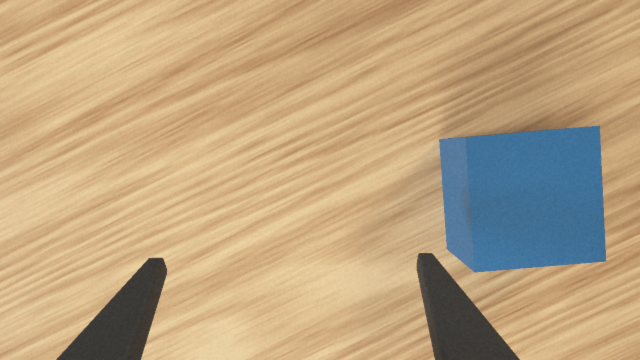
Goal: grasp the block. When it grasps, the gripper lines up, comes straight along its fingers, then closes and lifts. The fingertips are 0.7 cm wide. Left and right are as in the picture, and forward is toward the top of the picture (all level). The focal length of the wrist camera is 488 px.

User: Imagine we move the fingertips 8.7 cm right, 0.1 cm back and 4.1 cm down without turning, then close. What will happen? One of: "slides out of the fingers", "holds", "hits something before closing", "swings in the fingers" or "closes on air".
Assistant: holds

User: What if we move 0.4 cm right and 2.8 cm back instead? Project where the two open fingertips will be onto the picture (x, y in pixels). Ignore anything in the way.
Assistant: (183, 359) and (431, 356)

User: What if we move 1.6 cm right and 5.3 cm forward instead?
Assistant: (218, 74) and (477, 69)
